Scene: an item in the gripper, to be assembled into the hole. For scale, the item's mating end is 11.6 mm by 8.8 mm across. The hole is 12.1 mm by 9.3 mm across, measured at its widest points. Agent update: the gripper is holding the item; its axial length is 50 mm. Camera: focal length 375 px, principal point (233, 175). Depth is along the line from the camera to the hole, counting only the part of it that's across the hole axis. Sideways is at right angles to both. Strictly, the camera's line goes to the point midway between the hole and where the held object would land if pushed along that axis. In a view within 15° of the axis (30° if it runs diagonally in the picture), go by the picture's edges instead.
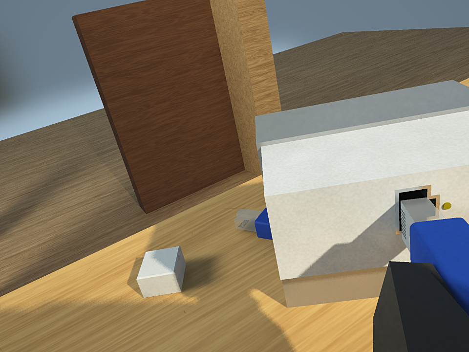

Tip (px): (414, 218)
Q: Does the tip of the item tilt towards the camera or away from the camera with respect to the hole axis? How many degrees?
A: Away, 5°
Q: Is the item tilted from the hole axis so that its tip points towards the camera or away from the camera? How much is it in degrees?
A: Away, 5°
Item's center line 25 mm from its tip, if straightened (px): (462, 284)
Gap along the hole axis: 1.0 mm
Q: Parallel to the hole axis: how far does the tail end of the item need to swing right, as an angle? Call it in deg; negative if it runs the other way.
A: +1
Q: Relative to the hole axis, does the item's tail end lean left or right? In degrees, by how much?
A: Left, 1°
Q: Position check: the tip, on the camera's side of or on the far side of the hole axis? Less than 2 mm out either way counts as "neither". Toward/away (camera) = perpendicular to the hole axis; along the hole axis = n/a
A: neither
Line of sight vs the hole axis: 38°
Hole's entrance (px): (412, 210)
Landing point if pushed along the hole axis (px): (412, 216)
